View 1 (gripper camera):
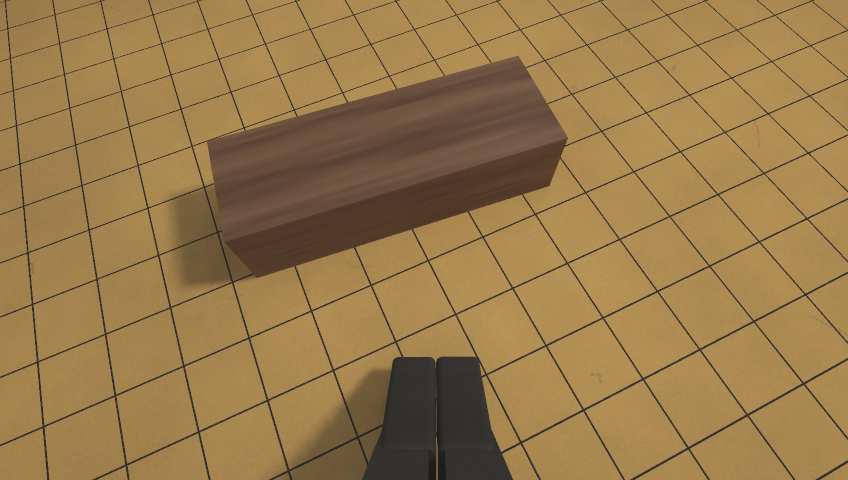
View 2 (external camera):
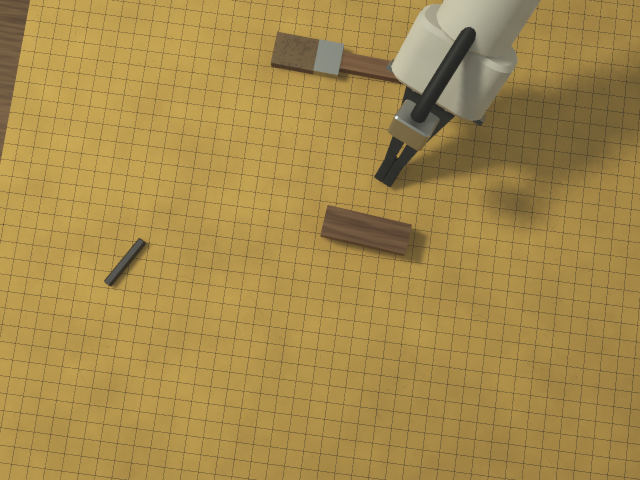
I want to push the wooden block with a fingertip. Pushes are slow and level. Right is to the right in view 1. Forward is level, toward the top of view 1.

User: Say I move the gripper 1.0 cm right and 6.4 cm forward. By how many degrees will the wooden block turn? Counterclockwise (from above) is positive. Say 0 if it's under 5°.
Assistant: 27
